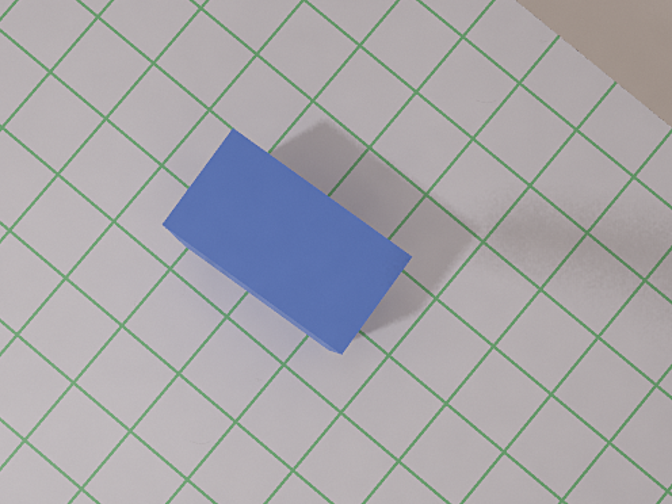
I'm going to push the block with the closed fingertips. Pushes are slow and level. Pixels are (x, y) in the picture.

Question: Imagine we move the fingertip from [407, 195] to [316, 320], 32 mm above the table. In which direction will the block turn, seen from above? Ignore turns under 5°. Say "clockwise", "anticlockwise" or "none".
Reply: clockwise
